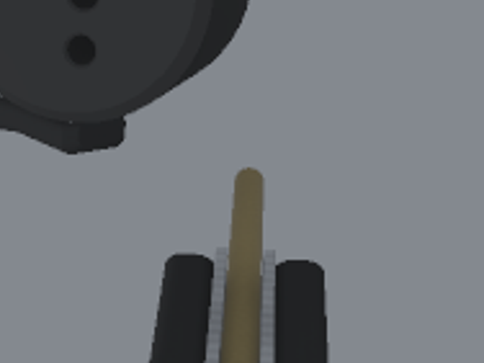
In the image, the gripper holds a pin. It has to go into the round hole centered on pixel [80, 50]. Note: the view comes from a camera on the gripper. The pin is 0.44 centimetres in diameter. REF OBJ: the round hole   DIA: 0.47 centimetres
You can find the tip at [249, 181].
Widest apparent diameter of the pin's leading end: 29 px
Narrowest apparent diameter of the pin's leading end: 26 px
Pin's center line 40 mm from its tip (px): [240, 335]
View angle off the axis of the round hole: 24°
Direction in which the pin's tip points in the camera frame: [0.03, -0.31, 0.95]
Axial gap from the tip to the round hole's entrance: 0.7 mm
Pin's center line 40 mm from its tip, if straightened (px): [167, 277]
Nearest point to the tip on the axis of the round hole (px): [78, 51]
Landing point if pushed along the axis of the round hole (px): [250, 179]

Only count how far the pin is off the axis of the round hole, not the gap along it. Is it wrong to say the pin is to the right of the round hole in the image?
No

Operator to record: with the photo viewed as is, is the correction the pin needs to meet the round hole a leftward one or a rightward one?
Leftward

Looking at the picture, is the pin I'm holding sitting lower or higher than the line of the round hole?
lower

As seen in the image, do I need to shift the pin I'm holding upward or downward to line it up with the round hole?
upward

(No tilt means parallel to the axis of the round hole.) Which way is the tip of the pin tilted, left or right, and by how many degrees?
Left, 12 degrees

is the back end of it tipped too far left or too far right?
right

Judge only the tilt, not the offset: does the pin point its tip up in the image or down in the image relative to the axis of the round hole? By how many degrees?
Up, 10°
